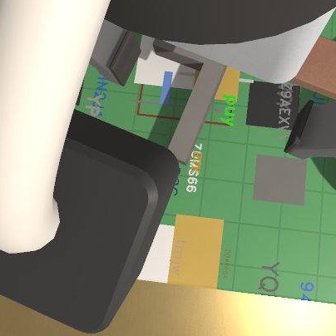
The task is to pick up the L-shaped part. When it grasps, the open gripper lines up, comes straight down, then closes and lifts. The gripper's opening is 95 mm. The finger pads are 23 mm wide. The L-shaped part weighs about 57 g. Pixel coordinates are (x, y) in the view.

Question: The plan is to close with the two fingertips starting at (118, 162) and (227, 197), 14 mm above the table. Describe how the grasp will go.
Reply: The fingers miss it, and close on air.
